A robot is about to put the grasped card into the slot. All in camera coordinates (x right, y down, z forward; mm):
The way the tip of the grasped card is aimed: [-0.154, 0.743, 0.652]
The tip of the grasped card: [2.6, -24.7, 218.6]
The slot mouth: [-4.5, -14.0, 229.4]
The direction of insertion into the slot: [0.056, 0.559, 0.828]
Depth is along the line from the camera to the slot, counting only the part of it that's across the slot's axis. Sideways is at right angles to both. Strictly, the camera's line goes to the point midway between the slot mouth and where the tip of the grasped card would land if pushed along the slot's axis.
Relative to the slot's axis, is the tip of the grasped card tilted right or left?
Left
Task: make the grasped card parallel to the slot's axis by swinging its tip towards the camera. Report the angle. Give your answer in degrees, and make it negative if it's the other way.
-14
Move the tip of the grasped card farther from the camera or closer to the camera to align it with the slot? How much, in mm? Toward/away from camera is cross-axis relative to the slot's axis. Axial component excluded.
Closer, 2.2 mm
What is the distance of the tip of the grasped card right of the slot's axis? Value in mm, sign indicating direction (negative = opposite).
+8.1
